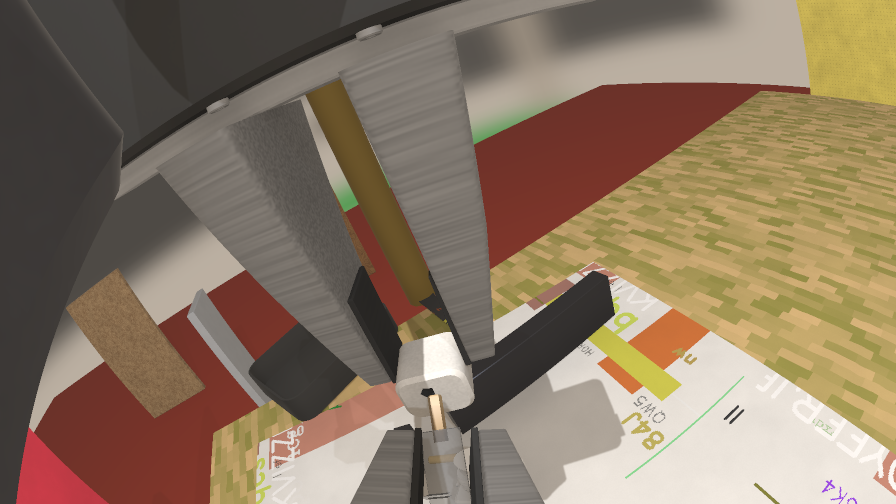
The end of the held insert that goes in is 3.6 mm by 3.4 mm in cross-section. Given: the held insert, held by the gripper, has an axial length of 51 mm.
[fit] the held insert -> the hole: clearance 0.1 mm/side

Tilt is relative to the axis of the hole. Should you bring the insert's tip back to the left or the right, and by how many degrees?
The right, 9°

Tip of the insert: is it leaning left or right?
Left.

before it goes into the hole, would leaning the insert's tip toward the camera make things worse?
yes

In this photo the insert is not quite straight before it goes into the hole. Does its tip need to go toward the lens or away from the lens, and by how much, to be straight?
Away from the lens, 36°

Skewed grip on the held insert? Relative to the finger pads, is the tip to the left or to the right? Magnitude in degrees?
left, 8°

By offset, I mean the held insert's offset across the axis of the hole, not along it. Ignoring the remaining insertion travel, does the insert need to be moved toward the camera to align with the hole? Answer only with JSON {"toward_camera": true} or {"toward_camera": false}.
{"toward_camera": false}

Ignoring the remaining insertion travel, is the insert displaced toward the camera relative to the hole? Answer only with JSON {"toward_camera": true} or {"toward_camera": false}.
{"toward_camera": true}
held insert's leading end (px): (434, 395)
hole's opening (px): (427, 392)
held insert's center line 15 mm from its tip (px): (443, 453)
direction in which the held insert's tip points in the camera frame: [-0.15, -0.89, 0.43]
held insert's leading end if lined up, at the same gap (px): (427, 397)
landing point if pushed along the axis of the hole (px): (434, 390)
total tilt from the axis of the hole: 37°
